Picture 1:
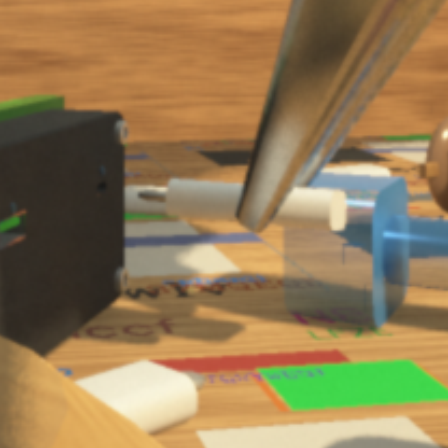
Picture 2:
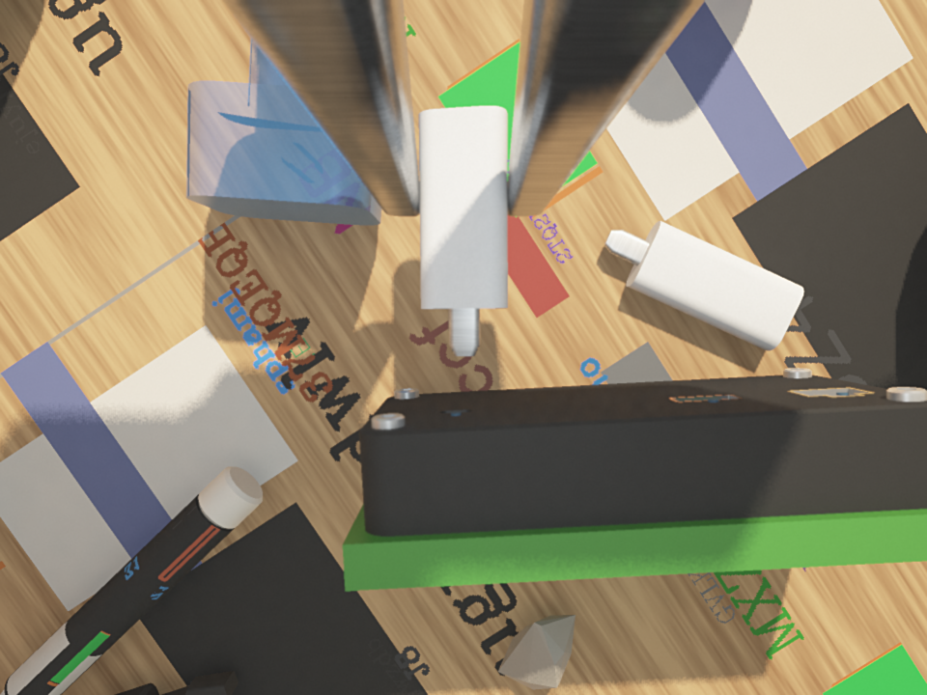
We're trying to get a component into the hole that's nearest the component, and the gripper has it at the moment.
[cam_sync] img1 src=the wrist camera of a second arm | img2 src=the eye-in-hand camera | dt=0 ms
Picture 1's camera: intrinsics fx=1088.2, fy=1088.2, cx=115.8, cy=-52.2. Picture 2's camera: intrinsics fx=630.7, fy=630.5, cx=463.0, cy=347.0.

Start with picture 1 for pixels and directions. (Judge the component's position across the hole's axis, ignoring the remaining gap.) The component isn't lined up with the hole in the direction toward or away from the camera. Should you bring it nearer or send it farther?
Farther

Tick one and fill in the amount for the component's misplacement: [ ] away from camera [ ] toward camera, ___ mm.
Toward camera, 2.2 mm

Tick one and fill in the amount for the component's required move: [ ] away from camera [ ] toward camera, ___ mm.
Away from camera, 2.2 mm

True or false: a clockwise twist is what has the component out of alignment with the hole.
True

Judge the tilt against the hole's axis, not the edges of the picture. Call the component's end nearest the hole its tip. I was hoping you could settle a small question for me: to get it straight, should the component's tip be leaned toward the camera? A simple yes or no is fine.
Yes

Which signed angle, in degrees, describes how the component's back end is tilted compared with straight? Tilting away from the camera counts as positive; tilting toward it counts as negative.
-3°

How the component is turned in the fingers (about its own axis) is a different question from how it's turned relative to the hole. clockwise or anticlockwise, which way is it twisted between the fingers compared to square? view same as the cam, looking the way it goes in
clockwise

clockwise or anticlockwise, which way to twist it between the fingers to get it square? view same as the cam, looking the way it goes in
anticlockwise

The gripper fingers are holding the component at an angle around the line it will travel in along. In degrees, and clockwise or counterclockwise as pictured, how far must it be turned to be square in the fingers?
10 degrees, counterclockwise

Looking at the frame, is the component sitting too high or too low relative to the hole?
Too low
